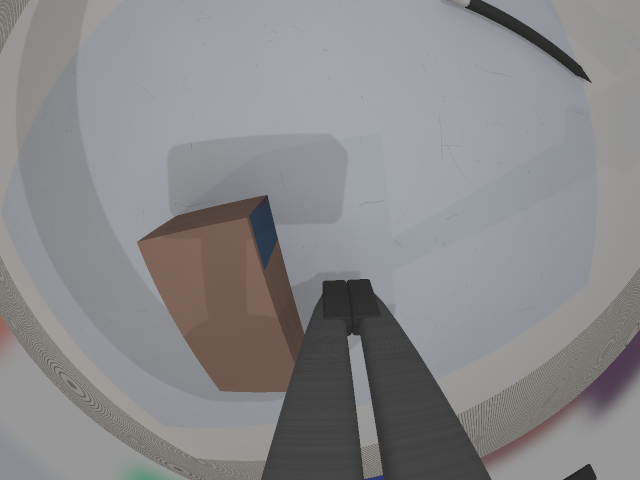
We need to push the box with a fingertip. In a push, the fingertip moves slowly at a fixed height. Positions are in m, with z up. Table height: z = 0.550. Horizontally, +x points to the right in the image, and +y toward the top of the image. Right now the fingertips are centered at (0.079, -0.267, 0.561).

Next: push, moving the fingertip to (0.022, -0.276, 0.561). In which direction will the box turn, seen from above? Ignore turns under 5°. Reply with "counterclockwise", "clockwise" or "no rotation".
no rotation

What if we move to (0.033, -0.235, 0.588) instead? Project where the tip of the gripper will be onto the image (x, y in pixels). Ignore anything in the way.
(211, 250)

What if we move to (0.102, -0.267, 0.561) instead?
(396, 287)

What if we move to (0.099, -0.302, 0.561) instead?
(379, 340)

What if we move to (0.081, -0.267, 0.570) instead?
(352, 300)

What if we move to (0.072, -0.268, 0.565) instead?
(330, 295)
